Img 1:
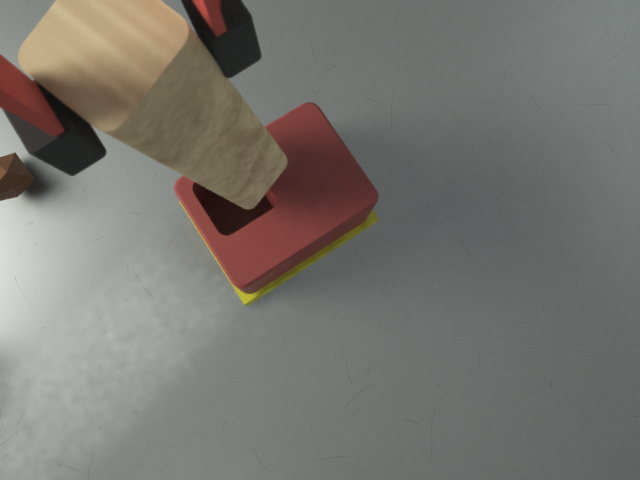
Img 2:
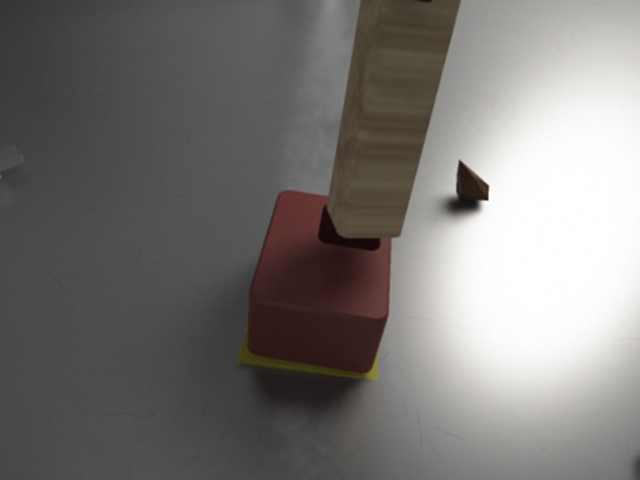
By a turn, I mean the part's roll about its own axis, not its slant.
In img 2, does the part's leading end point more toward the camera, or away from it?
away
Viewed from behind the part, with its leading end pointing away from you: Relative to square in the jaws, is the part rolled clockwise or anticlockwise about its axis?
anticlockwise
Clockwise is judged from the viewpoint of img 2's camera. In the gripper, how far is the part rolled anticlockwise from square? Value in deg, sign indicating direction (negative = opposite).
18
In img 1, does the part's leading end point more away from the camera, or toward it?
away
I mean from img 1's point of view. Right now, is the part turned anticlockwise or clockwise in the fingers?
anticlockwise
